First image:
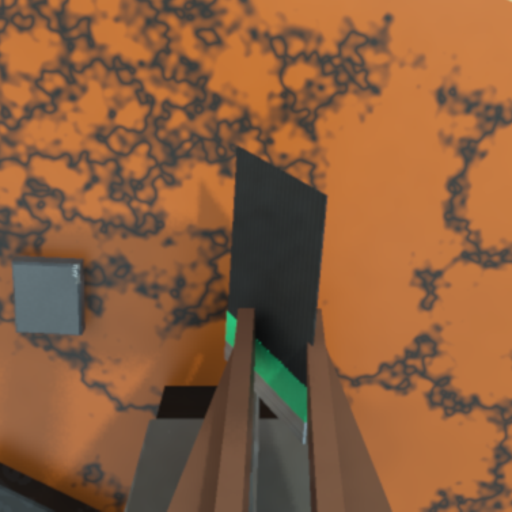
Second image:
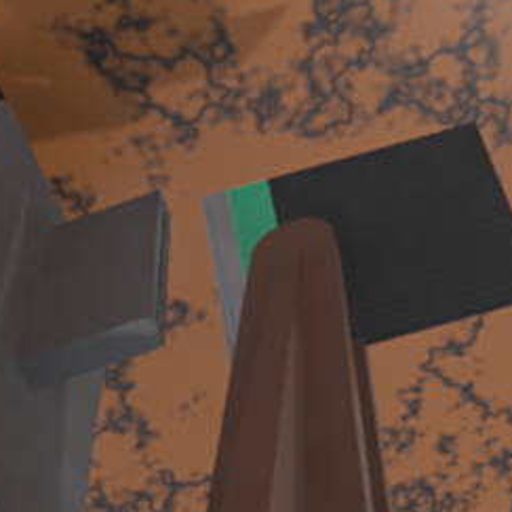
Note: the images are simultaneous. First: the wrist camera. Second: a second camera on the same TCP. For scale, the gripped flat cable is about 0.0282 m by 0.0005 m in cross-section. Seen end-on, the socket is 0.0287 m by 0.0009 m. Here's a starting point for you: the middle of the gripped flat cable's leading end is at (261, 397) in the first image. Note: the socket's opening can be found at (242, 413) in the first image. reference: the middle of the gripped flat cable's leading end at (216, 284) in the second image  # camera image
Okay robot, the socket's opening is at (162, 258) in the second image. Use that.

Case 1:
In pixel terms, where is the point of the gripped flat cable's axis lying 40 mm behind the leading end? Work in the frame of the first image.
(277, 179)

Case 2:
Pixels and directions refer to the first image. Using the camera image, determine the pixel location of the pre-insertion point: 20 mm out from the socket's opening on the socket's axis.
(240, 314)

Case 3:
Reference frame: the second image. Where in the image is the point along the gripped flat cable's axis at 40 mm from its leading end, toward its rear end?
(495, 206)

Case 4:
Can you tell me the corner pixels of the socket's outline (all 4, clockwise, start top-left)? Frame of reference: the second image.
(164, 206), (166, 211), (159, 322), (157, 316)

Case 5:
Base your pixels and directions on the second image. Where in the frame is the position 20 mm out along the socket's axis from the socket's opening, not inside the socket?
(296, 212)

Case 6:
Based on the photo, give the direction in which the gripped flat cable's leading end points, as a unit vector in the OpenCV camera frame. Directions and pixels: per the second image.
[-0.96, 0.27, -0.01]

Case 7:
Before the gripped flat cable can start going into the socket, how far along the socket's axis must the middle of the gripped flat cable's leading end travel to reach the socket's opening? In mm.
6.6 mm

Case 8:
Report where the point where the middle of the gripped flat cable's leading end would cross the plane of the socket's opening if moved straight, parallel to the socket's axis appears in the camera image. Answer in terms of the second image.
(170, 300)

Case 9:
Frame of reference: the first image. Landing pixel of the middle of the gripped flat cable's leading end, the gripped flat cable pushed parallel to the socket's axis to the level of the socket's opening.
(261, 429)

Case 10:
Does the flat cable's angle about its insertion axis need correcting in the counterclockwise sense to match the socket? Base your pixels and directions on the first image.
No.

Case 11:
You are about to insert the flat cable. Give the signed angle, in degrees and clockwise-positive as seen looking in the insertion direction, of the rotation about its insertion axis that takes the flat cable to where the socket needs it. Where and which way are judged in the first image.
+30°

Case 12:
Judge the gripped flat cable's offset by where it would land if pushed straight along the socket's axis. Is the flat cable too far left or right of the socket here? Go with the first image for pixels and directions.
right

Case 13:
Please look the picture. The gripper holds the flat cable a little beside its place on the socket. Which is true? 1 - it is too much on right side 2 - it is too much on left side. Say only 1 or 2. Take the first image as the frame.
1

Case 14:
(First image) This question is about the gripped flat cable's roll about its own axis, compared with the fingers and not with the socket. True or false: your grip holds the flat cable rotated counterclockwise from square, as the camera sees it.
True

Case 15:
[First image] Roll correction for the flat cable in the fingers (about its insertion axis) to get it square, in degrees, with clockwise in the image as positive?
30°

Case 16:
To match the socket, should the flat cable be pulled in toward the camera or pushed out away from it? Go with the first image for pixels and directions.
Pushed out

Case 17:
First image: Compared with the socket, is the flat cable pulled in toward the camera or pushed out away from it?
Pulled in

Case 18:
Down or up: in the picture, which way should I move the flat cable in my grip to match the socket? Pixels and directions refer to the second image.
up

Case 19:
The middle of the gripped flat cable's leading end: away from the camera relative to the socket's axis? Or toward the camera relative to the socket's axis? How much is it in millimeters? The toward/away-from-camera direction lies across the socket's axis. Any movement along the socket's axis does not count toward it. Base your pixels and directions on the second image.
Toward, 2.3 mm

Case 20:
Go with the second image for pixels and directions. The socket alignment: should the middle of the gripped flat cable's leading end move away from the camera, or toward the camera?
Away
